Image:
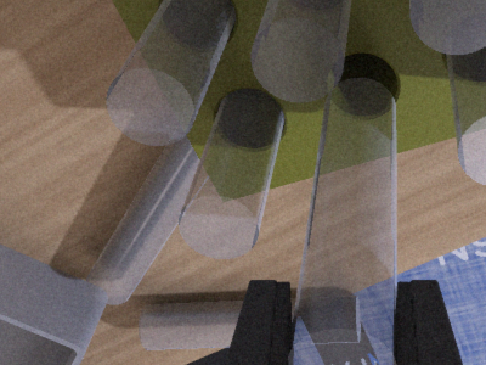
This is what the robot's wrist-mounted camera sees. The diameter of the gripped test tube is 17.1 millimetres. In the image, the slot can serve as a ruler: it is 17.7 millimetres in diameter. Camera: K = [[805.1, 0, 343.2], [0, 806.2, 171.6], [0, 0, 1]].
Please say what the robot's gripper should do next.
It's lined up and straight, so guide it straight in.
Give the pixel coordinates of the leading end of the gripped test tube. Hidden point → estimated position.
x=360, y=107
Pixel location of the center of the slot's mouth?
x=361, y=86
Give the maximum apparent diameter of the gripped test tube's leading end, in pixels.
64 px
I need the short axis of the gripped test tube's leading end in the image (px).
56 px
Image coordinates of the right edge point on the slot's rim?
x=397, y=89
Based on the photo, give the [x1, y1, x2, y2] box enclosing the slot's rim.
[326, 54, 397, 117]
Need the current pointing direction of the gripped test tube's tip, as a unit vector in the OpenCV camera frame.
[0.05, -0.56, 0.83]
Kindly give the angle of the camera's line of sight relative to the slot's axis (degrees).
28°
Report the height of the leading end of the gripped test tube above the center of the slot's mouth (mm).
10 mm
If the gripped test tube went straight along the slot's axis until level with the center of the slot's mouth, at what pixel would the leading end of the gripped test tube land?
x=361, y=87
